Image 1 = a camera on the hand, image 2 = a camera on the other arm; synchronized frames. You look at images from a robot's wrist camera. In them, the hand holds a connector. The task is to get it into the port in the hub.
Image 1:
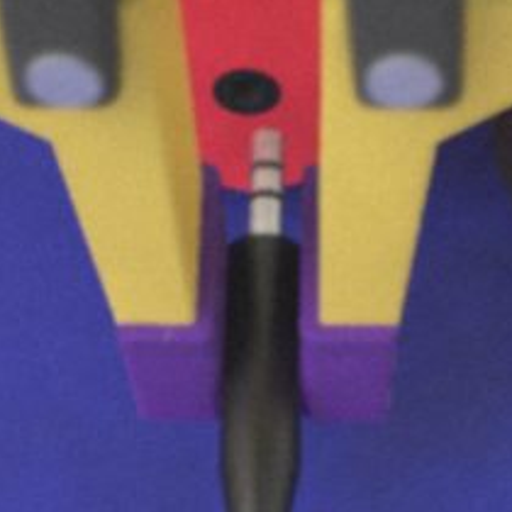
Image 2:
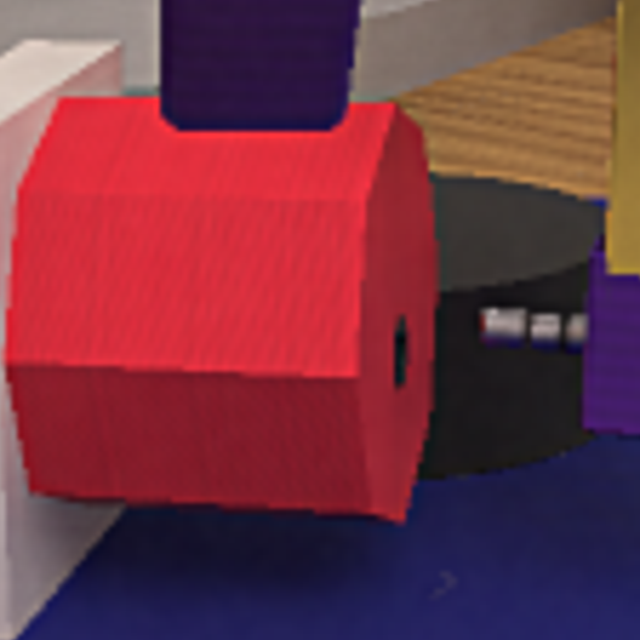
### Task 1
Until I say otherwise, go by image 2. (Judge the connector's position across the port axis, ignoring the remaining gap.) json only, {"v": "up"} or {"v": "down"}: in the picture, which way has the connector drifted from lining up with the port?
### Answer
{"v": "up"}
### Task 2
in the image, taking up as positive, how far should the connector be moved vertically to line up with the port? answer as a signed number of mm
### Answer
-3 mm
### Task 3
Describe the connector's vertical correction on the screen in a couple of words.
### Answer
Move it down
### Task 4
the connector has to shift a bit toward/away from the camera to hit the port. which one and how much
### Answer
toward, 2 mm
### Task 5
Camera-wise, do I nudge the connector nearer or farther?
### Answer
nearer
